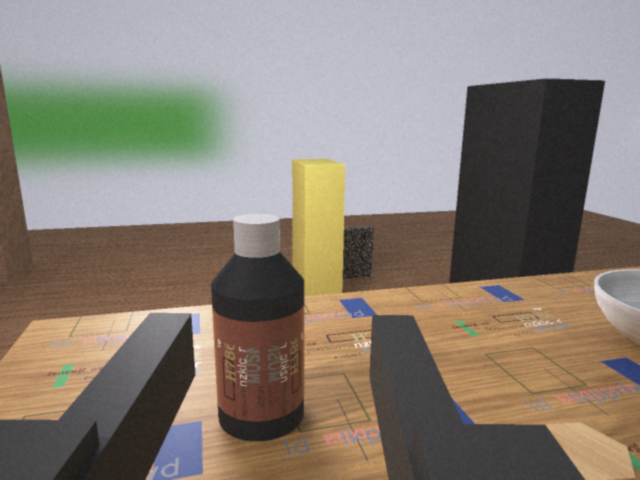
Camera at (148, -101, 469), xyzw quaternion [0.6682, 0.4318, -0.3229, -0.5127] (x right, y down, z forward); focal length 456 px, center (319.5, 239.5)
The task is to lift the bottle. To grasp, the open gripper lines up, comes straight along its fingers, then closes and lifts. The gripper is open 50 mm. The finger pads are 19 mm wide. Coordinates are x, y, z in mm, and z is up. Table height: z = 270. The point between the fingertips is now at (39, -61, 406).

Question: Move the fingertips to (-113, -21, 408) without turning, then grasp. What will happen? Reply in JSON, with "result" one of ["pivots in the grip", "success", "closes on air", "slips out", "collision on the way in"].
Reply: {"result": "success"}

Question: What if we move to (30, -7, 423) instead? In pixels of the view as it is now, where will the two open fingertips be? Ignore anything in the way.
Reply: (348, 256) and (497, 258)

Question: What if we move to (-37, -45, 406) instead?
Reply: (199, 260) and (312, 262)

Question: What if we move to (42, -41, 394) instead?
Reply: (265, 373) and (431, 375)
